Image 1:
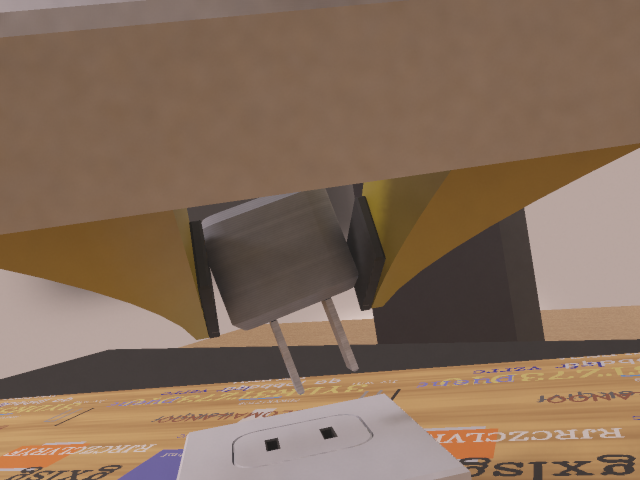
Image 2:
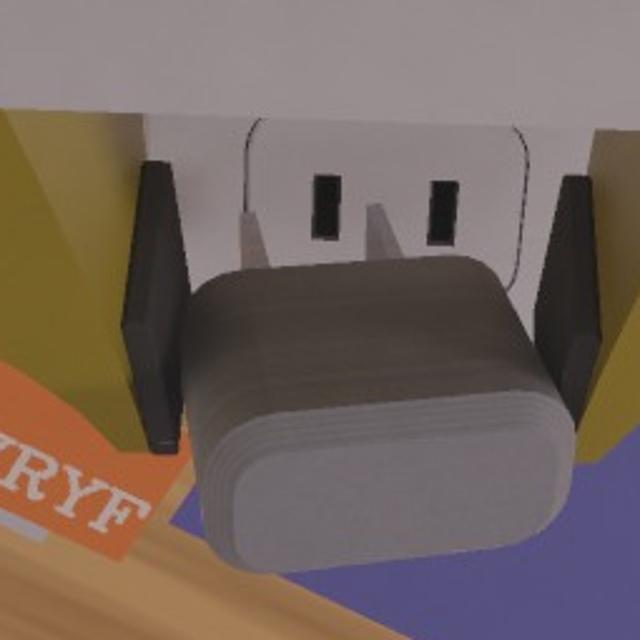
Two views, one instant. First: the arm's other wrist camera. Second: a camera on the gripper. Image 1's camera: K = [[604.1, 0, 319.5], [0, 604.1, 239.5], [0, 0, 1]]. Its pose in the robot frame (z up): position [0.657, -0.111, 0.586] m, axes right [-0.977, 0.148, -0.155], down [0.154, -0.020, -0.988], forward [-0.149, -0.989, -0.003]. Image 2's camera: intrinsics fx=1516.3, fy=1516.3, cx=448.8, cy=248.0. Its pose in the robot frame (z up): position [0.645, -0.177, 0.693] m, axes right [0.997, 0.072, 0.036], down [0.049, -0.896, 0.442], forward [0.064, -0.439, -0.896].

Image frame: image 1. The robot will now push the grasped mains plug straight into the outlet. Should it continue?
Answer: Not yet. Swing the grasped mains plug's back end 12° to the right and 2° toward the viewer, pivoting on its tip. Move the grasped mains plug 8 mm to the left and 2 mm away from the viewer. Then push it straight in.

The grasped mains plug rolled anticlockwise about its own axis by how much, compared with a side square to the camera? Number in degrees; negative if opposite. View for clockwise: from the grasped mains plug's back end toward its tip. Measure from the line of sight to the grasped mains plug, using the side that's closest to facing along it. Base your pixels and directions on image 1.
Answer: 6
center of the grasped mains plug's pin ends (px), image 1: x=327, y=380
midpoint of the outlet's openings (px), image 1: x=300, y=438
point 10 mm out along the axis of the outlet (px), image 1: x=293, y=394
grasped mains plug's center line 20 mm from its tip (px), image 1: x=294, y=296
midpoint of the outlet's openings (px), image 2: x=384, y=210
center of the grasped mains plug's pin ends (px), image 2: x=310, y=233
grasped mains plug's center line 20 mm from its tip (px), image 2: x=346, y=342
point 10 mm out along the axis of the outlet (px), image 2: x=384, y=251
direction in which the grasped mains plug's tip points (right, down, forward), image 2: [-0.24, -0.50, 0.84]
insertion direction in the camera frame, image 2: [-0.04, -0.44, 0.90]
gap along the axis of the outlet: 12 mm
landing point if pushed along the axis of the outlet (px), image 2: x=315, y=184
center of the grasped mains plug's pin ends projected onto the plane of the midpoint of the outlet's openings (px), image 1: x=335, y=435

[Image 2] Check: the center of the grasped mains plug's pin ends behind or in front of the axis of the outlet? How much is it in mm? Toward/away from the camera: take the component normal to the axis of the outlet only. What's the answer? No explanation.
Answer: in front, 3 mm

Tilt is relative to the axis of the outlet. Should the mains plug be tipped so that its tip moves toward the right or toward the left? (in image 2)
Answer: Its tip should move toward the right.

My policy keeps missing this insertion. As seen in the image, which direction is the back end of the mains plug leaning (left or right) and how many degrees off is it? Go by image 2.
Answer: Right, 12 degrees
